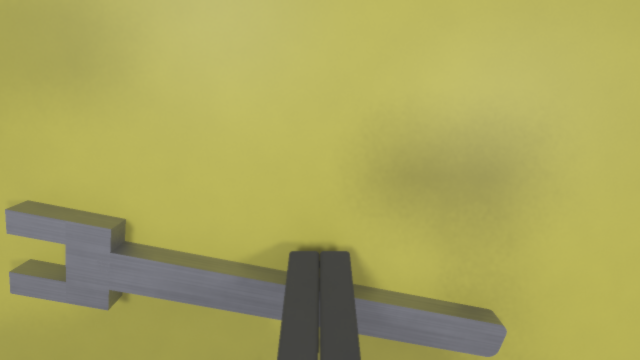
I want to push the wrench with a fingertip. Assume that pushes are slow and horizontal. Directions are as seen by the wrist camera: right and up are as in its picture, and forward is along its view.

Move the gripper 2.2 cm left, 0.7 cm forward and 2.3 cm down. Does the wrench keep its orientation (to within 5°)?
No
